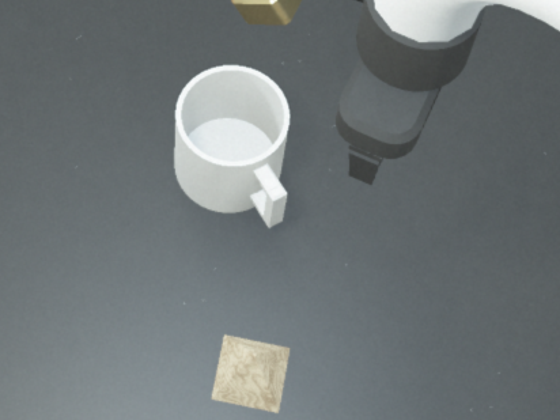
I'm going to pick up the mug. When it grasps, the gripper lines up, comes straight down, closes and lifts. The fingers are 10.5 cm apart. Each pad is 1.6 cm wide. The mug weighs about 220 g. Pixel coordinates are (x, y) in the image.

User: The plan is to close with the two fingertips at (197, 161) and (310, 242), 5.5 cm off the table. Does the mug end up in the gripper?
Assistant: No.
